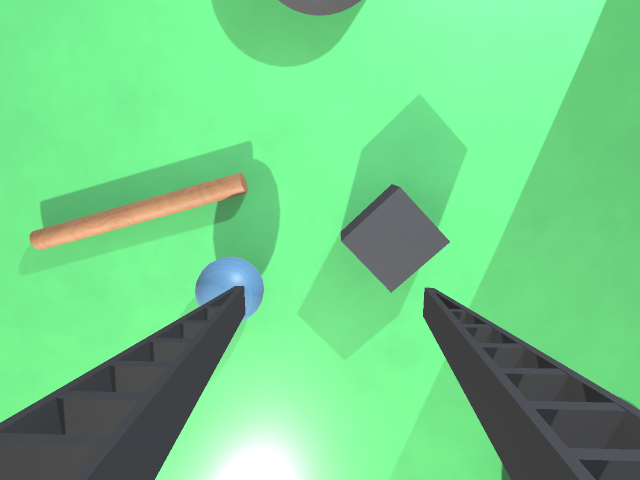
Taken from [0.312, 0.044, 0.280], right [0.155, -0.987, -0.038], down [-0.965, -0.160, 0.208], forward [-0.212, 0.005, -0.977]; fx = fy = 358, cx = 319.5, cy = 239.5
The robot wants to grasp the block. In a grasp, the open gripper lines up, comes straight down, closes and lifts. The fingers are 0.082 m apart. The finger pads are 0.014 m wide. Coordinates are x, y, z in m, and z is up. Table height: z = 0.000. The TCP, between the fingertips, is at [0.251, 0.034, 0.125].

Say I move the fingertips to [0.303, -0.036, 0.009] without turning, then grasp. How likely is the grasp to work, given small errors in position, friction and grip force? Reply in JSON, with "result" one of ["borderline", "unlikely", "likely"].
{"result": "unlikely"}

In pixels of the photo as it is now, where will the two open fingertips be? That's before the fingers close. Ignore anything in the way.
[382, 192] and [493, 192]

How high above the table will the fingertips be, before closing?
0.009 m
